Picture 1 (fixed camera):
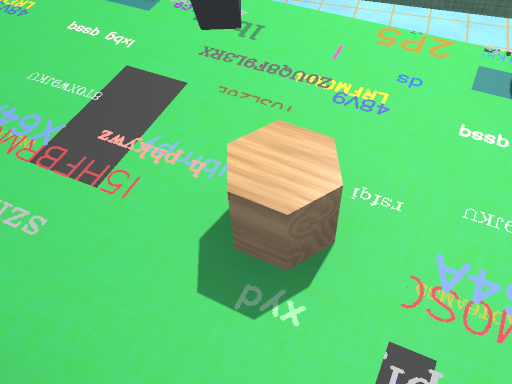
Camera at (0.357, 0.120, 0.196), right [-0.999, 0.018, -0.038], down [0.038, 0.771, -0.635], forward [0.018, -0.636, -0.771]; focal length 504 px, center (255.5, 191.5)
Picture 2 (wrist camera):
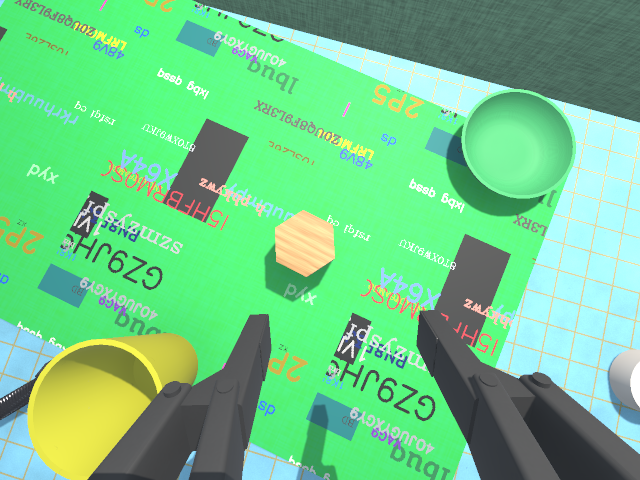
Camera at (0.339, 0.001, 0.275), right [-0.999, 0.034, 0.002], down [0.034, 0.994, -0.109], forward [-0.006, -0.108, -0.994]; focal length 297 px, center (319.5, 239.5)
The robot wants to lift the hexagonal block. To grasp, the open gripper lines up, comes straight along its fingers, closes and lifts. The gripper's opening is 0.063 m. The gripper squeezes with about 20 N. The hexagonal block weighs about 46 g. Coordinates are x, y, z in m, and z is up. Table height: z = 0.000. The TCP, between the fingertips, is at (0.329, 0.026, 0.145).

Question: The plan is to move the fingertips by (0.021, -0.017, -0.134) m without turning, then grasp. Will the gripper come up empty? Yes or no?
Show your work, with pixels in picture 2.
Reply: Open fingertips: (270, 282) and (342, 280)
Their height above the table: 0.011 m
Way in: clear.
The fingers overlap it by 0.008 m from their tips.
They meet a corner or a slope.
That's too steep for friction to hold.
Answer: Yes

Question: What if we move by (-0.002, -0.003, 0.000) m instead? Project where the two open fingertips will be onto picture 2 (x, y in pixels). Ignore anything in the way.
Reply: (274, 323) and (422, 320)

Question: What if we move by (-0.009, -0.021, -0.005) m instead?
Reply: (290, 280) and (430, 277)
